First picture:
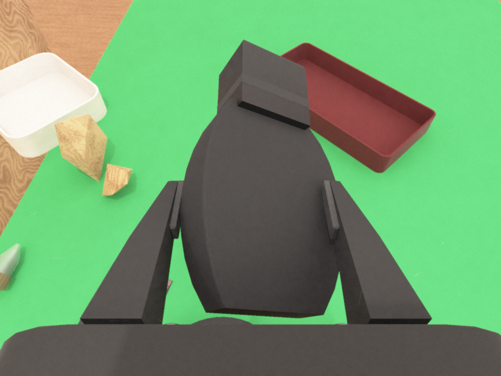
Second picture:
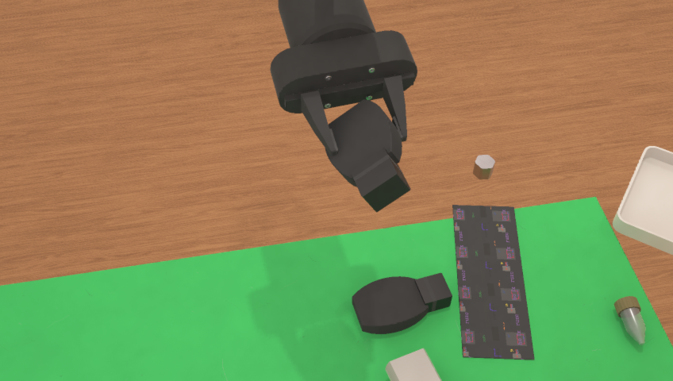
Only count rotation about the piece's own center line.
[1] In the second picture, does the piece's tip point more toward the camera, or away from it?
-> Toward

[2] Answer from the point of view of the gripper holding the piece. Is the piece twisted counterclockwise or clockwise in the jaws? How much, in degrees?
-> Clockwise, 30°

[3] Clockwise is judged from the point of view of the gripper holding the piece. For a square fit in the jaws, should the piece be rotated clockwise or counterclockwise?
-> Counterclockwise

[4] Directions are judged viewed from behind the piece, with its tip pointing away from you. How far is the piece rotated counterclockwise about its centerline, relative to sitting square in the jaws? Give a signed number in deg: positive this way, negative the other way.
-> -30

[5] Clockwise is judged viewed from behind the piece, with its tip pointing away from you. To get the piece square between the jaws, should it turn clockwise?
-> No
